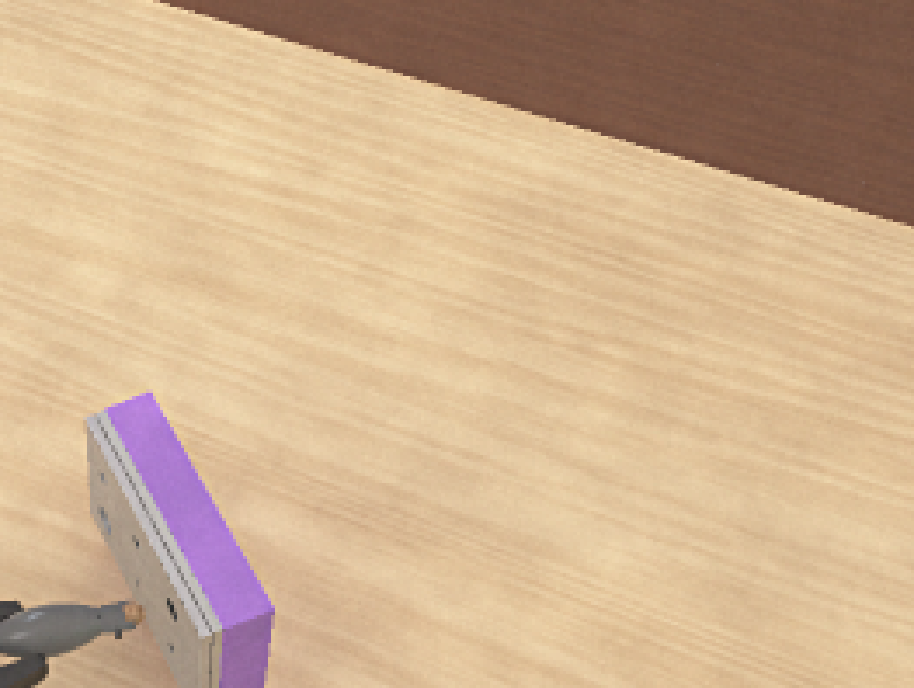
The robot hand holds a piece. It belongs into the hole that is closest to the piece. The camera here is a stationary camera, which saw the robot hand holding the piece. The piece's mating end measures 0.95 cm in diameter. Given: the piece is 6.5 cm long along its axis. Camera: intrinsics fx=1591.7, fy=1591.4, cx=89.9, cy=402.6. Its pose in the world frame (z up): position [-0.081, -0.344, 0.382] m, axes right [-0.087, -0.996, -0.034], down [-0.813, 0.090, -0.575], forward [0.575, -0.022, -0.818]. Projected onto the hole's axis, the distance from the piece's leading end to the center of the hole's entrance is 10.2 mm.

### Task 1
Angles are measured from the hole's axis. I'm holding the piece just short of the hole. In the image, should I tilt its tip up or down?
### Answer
Up
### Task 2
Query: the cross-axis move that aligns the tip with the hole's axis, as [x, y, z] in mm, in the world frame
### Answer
[-4.4, -1.5, 2.0]
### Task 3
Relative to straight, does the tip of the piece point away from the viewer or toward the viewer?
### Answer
toward
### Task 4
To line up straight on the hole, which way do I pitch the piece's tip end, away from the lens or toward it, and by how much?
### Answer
Away from the lens, 14°
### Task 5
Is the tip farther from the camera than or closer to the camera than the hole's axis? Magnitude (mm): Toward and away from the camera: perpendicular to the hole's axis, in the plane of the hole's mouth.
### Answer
Unclear from this view: probably between 4 mm closer and 25 mm farther. I'd look again from closer, or from another side.
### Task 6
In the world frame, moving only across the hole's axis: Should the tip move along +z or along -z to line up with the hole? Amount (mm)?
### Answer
Hard to tell from this view: probably between 8 mm -z and 6 mm +z. I'd look again from closer, or from another side.
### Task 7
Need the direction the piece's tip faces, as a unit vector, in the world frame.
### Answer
[0.04, -0.99, 0.13]
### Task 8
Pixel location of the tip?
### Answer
x=145, y=611
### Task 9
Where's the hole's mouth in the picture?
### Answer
x=171, y=609
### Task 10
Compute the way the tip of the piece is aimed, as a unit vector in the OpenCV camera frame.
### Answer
[0.98, -0.20, -0.06]
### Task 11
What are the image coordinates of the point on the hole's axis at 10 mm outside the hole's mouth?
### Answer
x=150, y=618
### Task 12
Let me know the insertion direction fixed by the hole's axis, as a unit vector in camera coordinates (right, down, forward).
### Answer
[0.92, -0.34, 0.20]
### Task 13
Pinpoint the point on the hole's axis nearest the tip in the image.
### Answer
x=149, y=618
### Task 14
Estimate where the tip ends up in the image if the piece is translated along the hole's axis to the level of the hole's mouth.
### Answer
x=167, y=602
